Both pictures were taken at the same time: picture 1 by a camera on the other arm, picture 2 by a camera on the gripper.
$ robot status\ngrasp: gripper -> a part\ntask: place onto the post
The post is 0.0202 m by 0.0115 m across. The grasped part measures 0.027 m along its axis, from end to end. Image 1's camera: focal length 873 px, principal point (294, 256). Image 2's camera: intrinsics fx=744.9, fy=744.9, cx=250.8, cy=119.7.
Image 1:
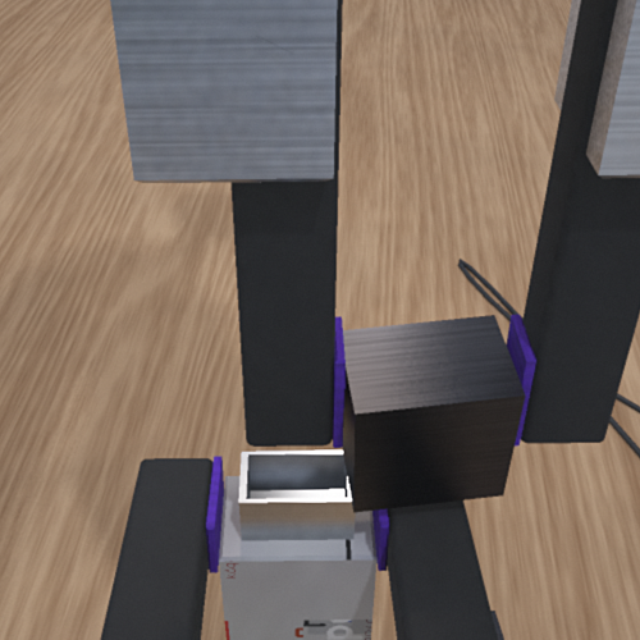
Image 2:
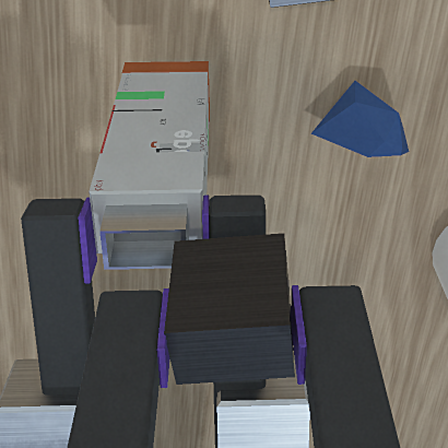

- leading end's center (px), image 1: (418, 463)
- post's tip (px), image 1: (296, 475)
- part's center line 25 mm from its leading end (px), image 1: (427, 369)
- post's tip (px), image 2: (144, 249)
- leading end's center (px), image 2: (233, 262)
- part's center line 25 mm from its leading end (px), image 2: (231, 348)
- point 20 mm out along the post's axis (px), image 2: (135, 307)
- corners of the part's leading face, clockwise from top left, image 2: (174, 240), (284, 232), (289, 282), (184, 290)
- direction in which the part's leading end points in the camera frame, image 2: [-0.01, -0.57, 0.82]
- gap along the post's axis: 0.0041 m
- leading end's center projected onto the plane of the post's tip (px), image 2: (232, 251)
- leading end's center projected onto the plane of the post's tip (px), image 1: (416, 478)
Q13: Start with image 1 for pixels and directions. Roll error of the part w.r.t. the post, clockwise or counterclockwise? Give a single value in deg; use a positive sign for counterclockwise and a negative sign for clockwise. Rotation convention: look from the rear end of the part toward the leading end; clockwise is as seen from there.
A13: 5.5
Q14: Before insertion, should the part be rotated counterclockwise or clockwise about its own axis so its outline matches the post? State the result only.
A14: clockwise
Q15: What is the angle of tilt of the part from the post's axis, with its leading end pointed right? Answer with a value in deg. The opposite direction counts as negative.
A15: 1.0
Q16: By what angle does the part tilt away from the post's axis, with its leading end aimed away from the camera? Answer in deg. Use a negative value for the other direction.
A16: 6.6
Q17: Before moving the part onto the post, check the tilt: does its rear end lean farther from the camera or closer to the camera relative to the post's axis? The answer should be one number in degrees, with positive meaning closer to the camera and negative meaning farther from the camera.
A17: 6.6
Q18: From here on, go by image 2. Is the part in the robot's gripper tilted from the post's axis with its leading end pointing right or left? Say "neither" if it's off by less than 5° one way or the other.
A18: neither
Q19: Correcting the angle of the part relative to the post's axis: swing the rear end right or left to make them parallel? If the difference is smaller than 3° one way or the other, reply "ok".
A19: ok
